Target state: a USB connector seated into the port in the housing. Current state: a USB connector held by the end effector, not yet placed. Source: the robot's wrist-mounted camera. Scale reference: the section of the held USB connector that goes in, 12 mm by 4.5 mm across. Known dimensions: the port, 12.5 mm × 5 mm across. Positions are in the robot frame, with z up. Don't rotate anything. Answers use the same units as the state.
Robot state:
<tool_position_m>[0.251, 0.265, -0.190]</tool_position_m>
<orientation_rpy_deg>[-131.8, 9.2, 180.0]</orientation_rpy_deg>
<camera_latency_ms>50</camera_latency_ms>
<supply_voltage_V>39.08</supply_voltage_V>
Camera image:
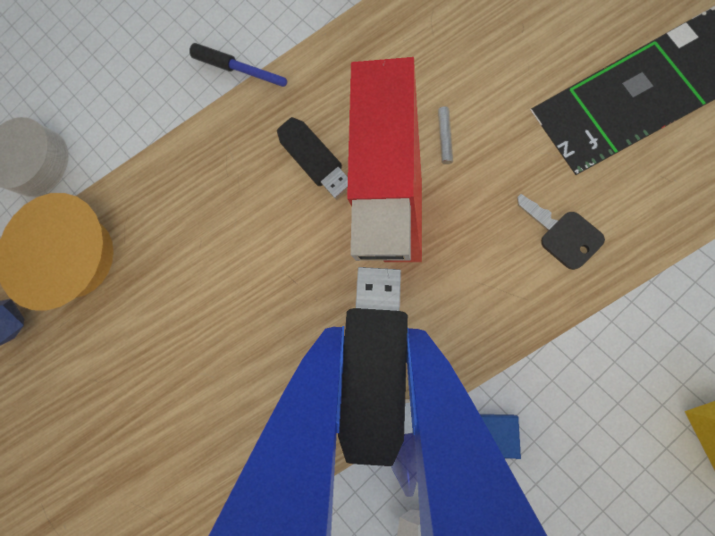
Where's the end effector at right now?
[0.251, 0.265, -0.190]
